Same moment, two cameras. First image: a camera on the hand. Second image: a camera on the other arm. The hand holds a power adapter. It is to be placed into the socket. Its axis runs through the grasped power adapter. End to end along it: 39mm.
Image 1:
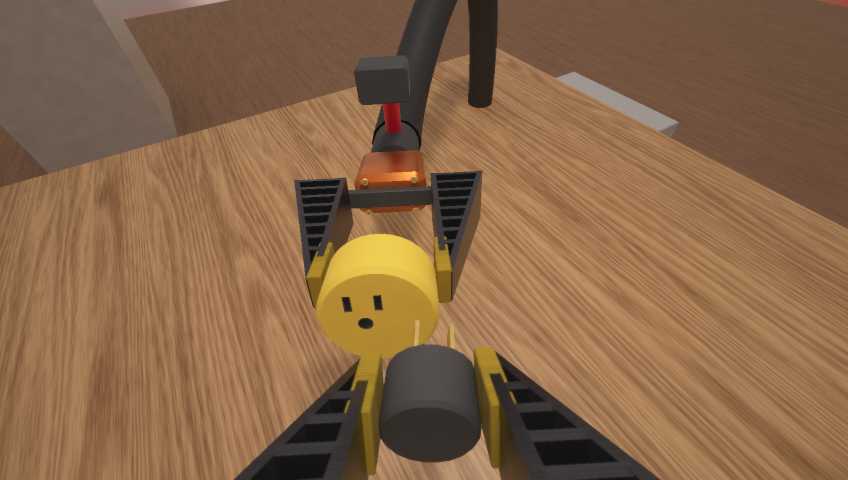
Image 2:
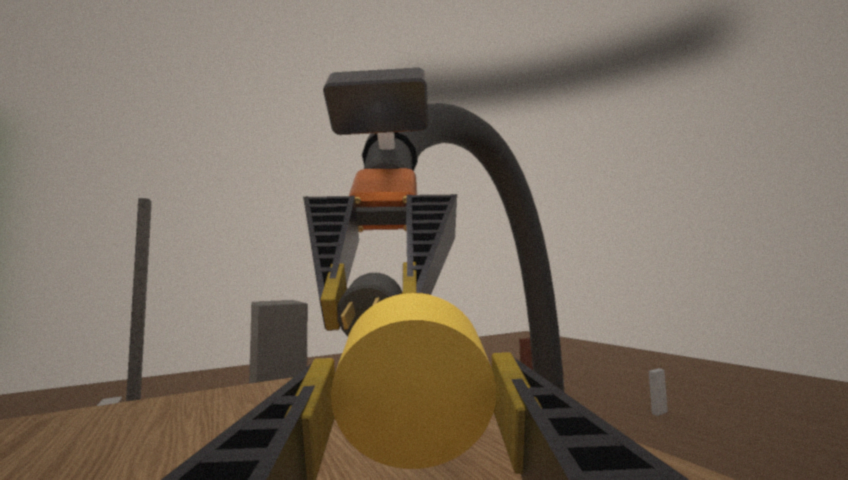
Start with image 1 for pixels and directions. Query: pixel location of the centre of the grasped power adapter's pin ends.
(431, 337)
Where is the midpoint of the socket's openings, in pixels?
(364, 313)
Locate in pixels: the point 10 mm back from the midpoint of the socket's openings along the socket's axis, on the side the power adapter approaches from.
(361, 330)
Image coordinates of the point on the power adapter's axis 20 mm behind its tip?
(430, 381)
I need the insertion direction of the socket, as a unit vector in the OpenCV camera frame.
[-0.03, -0.52, 0.85]
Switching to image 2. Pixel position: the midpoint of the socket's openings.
(427, 345)
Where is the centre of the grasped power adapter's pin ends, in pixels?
(361, 331)
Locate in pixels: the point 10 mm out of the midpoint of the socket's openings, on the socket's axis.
(426, 334)
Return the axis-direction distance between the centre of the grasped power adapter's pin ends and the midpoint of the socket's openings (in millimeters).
15.3 mm
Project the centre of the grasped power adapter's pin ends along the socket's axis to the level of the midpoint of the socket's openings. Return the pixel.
(356, 348)
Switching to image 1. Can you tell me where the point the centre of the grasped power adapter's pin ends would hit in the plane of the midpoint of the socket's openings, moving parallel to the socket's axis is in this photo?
(429, 310)
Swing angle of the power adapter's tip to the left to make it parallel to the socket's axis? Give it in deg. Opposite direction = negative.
3.9
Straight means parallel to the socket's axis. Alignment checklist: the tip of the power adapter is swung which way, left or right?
right
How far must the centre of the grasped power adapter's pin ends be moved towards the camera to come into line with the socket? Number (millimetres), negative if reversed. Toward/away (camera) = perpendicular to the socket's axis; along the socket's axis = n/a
-2.9
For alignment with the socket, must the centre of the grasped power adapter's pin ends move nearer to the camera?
No
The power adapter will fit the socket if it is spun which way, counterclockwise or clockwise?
counterclockwise
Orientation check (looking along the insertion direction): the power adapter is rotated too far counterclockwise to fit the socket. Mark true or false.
False
